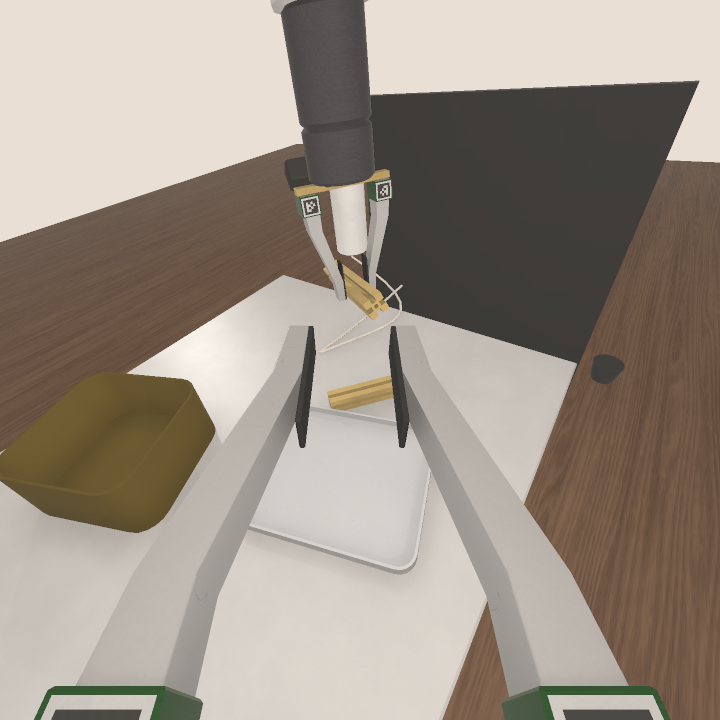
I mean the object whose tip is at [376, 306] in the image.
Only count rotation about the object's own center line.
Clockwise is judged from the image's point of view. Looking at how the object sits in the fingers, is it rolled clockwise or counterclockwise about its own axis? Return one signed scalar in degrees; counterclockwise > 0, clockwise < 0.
22
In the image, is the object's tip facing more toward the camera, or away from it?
toward
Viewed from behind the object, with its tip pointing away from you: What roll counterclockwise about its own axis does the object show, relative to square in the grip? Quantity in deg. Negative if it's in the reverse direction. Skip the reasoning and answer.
-22
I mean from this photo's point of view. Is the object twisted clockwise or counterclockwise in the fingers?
counterclockwise
